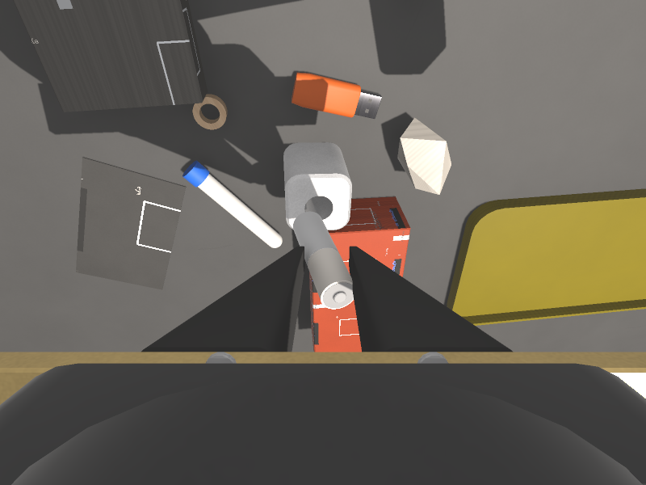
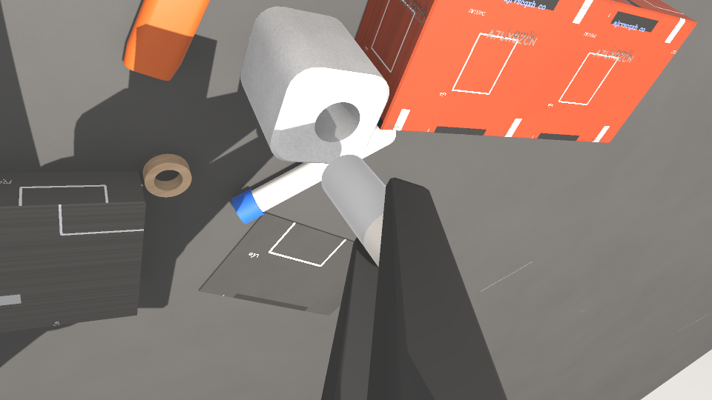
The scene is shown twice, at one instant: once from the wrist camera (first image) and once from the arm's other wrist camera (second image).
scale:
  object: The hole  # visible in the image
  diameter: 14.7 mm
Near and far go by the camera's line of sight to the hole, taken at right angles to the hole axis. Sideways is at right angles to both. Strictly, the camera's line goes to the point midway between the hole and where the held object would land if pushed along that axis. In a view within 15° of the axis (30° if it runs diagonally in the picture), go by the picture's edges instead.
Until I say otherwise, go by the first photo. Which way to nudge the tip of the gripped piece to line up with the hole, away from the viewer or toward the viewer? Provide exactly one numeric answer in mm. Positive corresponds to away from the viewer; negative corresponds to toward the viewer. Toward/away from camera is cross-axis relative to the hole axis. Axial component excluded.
+3.0
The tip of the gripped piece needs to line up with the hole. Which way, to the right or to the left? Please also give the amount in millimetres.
Right, 6.6 mm
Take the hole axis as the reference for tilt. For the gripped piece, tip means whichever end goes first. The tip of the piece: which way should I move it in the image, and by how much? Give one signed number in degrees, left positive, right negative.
-10.0°
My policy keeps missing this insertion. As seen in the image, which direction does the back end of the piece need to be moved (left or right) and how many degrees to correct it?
Left, 10.0 degrees
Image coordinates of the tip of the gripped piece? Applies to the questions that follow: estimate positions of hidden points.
(307,224)
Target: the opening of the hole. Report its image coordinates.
(318,208)
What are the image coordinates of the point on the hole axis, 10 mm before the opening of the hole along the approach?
(320,219)
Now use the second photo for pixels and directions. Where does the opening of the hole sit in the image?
(337,122)
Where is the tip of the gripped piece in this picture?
(343,175)
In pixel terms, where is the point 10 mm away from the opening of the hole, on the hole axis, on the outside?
(349,142)
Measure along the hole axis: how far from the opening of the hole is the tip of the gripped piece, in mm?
16.9 mm
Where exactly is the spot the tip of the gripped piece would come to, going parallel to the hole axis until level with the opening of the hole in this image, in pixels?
(324,140)
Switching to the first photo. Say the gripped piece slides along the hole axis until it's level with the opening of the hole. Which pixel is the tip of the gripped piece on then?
(305,205)
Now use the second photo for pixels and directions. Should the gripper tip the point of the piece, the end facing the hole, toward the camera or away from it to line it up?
Toward the camera
